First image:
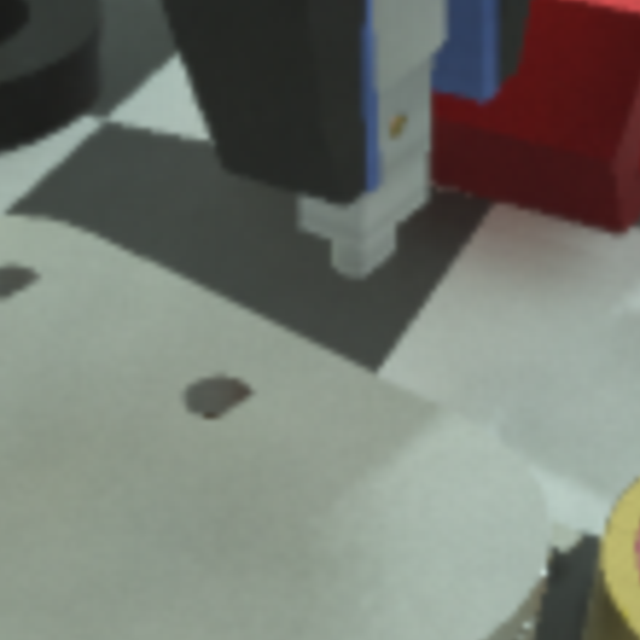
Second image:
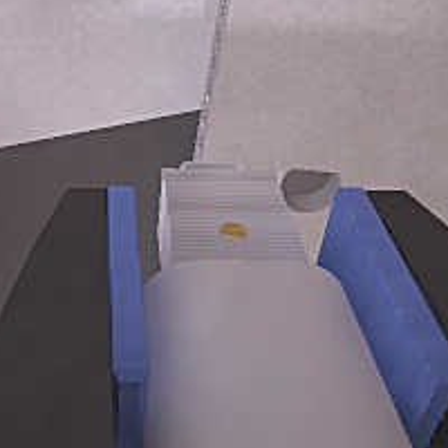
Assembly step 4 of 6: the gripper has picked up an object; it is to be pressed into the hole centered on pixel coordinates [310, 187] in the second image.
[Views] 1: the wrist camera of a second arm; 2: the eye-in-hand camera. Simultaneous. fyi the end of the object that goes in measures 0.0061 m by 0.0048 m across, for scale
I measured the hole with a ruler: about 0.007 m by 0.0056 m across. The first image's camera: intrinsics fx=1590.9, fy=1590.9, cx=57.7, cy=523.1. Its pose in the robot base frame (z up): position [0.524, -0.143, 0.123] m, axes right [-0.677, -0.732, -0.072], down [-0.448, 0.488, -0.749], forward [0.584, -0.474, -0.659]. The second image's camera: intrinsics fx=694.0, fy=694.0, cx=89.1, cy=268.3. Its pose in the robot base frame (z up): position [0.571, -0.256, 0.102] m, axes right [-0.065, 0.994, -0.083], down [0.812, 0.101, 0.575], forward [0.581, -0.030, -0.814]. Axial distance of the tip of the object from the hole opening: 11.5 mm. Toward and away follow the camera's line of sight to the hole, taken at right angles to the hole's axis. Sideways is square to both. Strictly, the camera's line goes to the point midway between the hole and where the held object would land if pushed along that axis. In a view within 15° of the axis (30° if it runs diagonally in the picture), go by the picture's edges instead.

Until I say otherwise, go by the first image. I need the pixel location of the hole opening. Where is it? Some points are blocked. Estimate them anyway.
(218, 397)
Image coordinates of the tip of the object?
(363, 259)
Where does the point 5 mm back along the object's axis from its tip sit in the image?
(363, 213)
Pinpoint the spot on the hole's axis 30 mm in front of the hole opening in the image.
(216, 111)
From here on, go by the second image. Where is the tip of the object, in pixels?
(207, 177)
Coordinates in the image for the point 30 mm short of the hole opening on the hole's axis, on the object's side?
(375, 365)
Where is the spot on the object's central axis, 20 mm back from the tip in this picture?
(237, 306)
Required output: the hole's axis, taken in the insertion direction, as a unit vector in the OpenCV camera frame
[0.08, -0.58, 0.81]
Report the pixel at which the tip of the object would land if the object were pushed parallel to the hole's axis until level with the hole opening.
(202, 128)
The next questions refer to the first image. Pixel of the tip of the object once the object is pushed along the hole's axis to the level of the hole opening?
(357, 359)
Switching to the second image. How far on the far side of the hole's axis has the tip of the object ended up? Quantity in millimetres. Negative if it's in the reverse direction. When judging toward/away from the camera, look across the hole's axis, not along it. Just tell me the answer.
-10.9
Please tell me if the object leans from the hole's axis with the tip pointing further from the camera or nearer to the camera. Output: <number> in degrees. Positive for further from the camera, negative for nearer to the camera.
-2
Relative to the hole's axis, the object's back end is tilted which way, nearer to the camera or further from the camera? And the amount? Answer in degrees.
2 degrees further
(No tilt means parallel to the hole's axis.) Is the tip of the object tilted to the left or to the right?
The tip is tilted to the left.
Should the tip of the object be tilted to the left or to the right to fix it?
The tip should be tilted to the right.
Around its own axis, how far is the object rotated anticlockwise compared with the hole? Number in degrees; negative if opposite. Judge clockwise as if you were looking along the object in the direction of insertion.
3
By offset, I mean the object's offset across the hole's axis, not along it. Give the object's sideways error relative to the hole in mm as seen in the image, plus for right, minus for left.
-10.0 mm
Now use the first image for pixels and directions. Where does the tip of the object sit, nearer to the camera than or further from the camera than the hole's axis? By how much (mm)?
6.5 mm further
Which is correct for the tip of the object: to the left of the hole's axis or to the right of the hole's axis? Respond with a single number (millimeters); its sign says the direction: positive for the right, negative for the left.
13.3
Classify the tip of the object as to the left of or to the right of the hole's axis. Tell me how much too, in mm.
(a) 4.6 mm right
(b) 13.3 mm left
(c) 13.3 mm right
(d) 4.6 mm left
c
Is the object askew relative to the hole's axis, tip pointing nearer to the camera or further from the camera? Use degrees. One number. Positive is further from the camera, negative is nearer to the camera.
2
